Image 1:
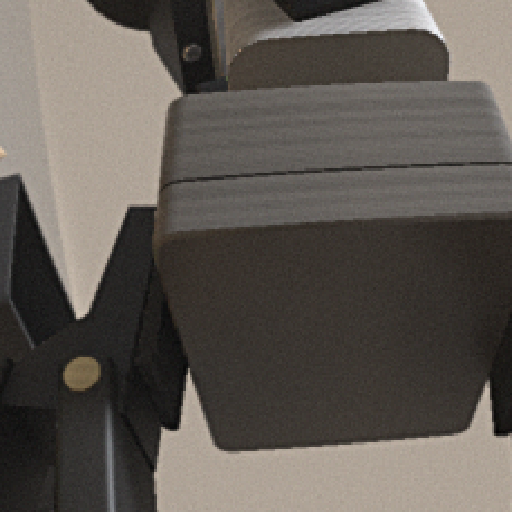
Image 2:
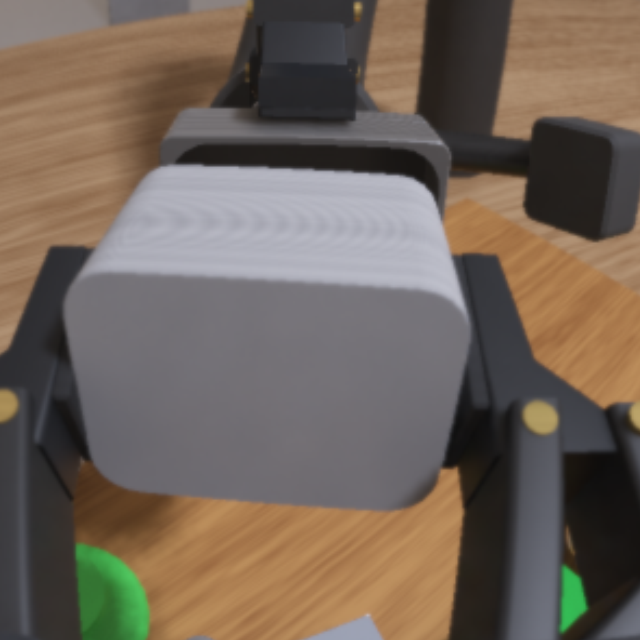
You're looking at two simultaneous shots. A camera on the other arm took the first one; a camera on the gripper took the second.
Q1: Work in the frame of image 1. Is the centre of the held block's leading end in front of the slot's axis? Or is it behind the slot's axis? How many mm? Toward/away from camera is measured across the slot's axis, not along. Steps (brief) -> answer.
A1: Image 1: leading end at (341, 154), slot at (331, 226)
Image 2: leading end at (282, 271), slot at (303, 242)
Let g be the gap along the axis, d the offset away from image 1's camera, and s the offset to the right in image 1
s ≈ 3.0 mm
In image 1 it looks 12.6 mm out along the axis: 0.75 g - 0.66 d + 0.01 s = 12.6
In image 2 it looks -3.8 mm across the axis (right is positive): -0.98 d + 0.2 s = -3.8
Solving: g = 20.7 mm, d = 4.5 mm
So: 4.5 mm behind

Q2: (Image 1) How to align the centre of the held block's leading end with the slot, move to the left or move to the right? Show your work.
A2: Leading end at (341, 154), slot at (331, 226)
Gap along the axis ≈ 20.7 mm
Pushed straight in, it lands at (353, 242)
Its miss has a component of 19.1 px to the right
Scale that way ≈ 6.4 px/mm
Offset = 19.1 / 6.4 = 3.0 mm
So: Left

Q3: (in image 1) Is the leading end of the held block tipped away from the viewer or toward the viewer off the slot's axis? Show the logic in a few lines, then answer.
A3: Leading end at (341, 154)
30 mm back along its center line: (319, 66)
If it were straight, that would be at (327, 56)
The difference has a component of 8.5 px away from the viewer
At about 3.86 px/mm, that's 8.5 / 3.86 = 2.2 mm
Its tail end leans asin(2.2 / 30) = 4° that way, so its leading end points toward the viewer
So: Toward

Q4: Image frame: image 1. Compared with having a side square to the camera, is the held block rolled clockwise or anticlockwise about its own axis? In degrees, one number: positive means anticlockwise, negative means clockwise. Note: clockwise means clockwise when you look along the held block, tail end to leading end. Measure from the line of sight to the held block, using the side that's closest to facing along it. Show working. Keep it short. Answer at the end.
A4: Across its leading end, its midline runs from (237, 164) to (441, 145)
Square to the camera, that would run from (241, 179) to (441, 130)
So it's rolled about 11° anticlockwise
So: 11

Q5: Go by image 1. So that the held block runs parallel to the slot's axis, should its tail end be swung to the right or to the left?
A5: Right

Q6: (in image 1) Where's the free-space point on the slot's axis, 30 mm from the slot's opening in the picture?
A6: (317, 104)

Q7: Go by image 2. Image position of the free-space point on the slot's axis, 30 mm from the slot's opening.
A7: (308, 316)

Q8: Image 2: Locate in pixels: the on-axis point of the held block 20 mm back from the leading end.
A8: (272, 338)

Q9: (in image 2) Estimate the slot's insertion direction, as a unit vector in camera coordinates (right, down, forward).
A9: [0.04, -0.52, 0.85]

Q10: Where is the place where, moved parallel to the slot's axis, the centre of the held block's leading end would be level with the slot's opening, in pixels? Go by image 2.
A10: (282, 225)
